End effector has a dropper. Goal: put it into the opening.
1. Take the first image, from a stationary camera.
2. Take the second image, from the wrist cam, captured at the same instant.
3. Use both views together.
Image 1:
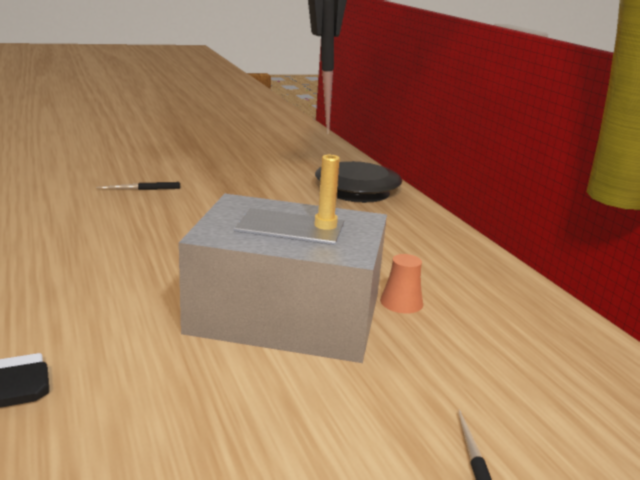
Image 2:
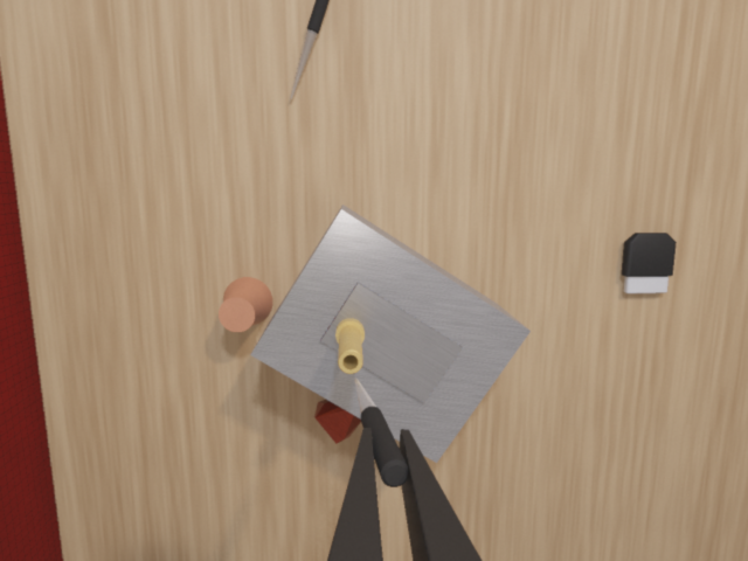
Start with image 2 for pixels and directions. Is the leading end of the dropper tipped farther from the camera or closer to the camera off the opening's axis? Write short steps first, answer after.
Leading end at [356, 379]
50 mm back along its center line: [375, 426]
If it were straight, that would be at [358, 436]
The difference has a component of 9.3 px closer to the camera
At about 2.84 px/mm, that's 9.3 / 2.84 = 3.3 mm
Its tail end leans asin(3.3 / 50) = 4° that way, so its leading end points farther from the camera
=> farther
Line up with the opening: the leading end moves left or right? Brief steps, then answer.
Leading end at [356, 379], opening at [350, 362]
Gap along the axis ≈ 15.1 mm
Pushed straight in, it lands at [355, 367]
Its miss has a component of 4.9 px right
Scale that way ≈ 2.23 px/mm
Offset = 4.9 / 2.23 = 2.2 mm
=> left
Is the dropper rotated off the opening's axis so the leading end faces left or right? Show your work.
Leading end at [356, 379]
50 mm back along its center line: [375, 426]
If it were straight, that would be at [358, 436]
The difference has a component of 17.1 px right
At about 3.06 px/mm, that's 17.1 / 3.06 = 5.6 mm
Its tail end leans asin(5.6 / 50) = 6° that way, so its leading end points left
=> left
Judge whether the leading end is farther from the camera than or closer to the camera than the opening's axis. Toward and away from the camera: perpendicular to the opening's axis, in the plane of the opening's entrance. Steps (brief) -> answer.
Image 2: leading end at [356, 379], opening at [350, 362]
Image 1: leading end at [327, 133], opening at [330, 157]
Let g be the gap along the axis, d the offset away from image 2's camera, and s the offset to the right in image 2
s ≈ 2.2 mm
In image 2 it looks 7.3 mm out along the axis: 0.34 g + 0.94 d - 0.01 s = 7.3
In image 1 it looks 14.8 mm out along the axis: 0.96 g + 0.27 d - 0.13 s = 14.8
Solving: g = 15.1 mm, d = 2.3 mm
=> farther
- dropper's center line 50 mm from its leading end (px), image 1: [327, 55]
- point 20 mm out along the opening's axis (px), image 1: [333, 127]
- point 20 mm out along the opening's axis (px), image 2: [350, 378]
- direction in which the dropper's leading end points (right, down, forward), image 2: [-0.15, -0.12, 0.98]
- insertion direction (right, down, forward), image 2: [-0.04, -0.19, 0.98]
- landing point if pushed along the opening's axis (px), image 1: [326, 156]
